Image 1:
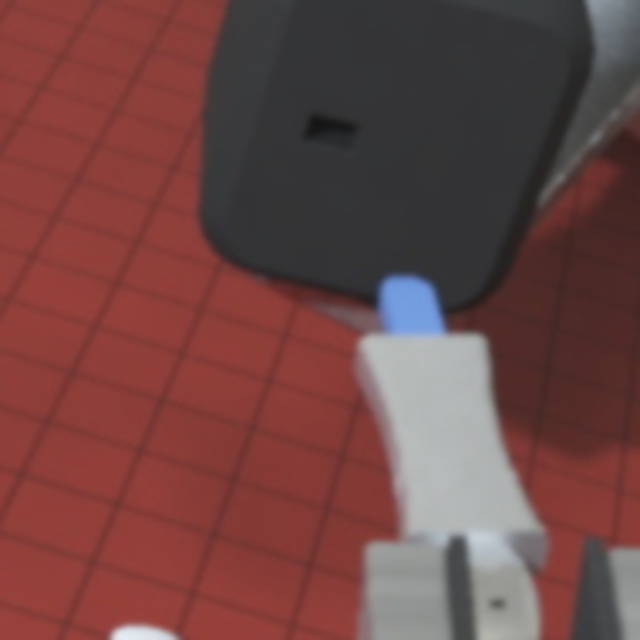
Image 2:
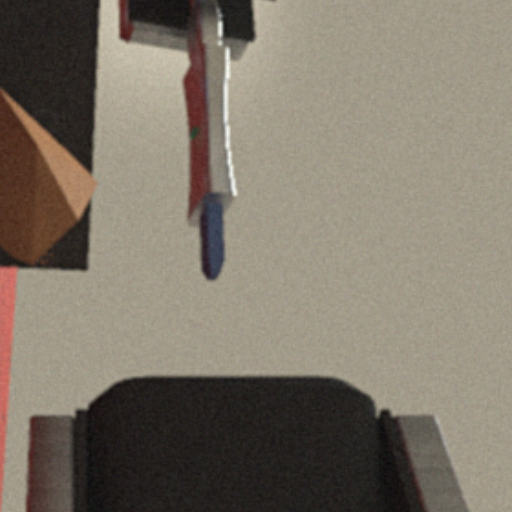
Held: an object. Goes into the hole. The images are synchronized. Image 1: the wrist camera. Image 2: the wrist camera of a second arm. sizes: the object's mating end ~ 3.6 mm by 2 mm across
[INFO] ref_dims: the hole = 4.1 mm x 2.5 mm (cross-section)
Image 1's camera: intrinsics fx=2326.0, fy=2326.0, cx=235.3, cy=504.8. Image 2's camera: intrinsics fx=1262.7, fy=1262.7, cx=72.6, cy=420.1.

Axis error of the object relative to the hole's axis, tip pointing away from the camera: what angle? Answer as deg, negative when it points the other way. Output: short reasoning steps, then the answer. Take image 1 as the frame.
If it were straight, the object would be seen about 33° from end-on
It's seen about 36° from end-on
Its tail end leans 36 - 33 = 3° away from the camera, so its tip points toward the camera
So: -3

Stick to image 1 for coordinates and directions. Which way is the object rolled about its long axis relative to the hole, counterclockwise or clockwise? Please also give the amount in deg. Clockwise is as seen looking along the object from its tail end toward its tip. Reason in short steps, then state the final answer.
Across its tip, its midline runs from [388, 284] to [414, 284]
Matched to the hole, that would run from [389, 282] to [414, 286]
So it's rolled about 11° counterclockwise
So: 11 degrees counterclockwise

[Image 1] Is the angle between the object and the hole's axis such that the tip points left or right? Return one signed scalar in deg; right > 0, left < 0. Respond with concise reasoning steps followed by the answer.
Tip at [401, 284]
30 mm back along its center line: [473, 551]
If it were straight, that would be at [421, 541]
The difference has a component of 52.3 px right
At about 15.72 px/mm, that's 52.3 / 15.72 = 3.3 mm
Its tail end leans asin(3.3 / 30) = 6° that way, so its tip points left
So: -6

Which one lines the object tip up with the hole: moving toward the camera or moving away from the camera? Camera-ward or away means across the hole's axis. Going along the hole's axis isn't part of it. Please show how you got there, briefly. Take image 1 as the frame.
Image 1: tip at [401, 284], hole at [332, 134]
Image 2: tip at [213, 277], hole at [218, 439]
Let g be the gap along the axis, d the offset away from image 1's camera, and s the offset to the right in image 1
s ≈ 4.6 mm
In image 1 it looks 11.1 mm out along the axis: 0.49 g + 0.87 d - 0.02 s = 11.1
In image 2 it looks 19.9 mm out along the axis: 0.91 g + 0.19 d + 0.37 s = 19.9
Solving: g = 19.6 mm, d = 1.8 mm
So: Toward
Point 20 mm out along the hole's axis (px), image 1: [337, 269]
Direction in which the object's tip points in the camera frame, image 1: [-0.10, -0.64, 0.76]
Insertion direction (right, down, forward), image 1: [0.01, -0.62, 0.78]
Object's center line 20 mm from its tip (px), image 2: [207, 135]
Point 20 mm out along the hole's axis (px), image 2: [210, 295]
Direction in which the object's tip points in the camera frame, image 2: [0.00, 0.95, -0.32]
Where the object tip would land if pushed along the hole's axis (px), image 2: [221, 421]
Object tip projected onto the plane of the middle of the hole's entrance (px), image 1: [391, 150]

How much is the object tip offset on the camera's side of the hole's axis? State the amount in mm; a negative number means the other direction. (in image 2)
+5.0

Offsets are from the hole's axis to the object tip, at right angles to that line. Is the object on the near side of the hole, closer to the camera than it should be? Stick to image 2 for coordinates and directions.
Yes
